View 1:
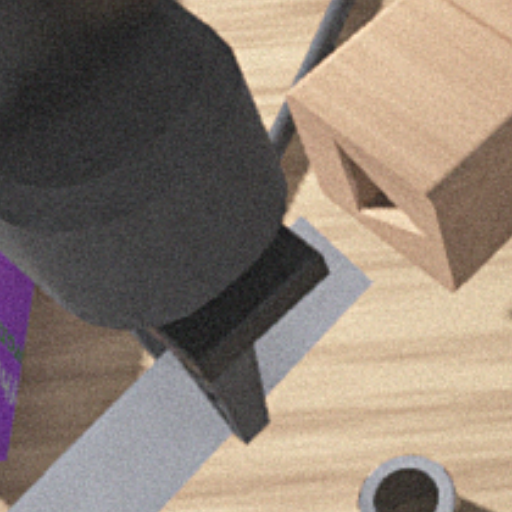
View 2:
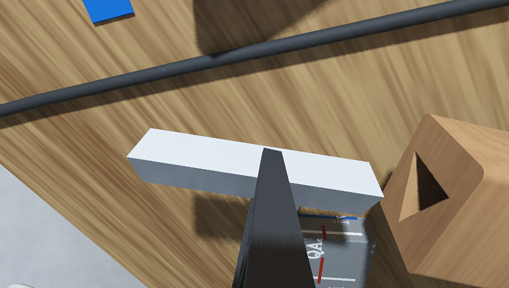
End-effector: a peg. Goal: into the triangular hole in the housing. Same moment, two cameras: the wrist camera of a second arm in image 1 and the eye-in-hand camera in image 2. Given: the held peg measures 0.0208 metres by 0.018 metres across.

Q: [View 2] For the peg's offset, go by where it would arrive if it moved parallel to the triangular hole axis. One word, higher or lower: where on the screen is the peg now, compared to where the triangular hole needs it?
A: lower

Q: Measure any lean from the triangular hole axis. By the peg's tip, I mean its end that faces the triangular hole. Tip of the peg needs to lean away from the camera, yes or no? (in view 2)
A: Yes

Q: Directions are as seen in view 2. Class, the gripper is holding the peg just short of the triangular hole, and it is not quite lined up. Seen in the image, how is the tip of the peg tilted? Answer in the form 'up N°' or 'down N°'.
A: up 3°

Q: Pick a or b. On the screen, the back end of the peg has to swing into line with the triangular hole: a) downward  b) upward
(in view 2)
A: b

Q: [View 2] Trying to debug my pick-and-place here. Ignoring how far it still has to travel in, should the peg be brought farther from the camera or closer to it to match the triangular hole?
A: Closer

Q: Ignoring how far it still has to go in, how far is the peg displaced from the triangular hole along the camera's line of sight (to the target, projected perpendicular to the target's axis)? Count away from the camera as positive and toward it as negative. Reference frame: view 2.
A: +1.7 mm

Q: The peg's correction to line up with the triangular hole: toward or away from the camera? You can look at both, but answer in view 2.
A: Toward
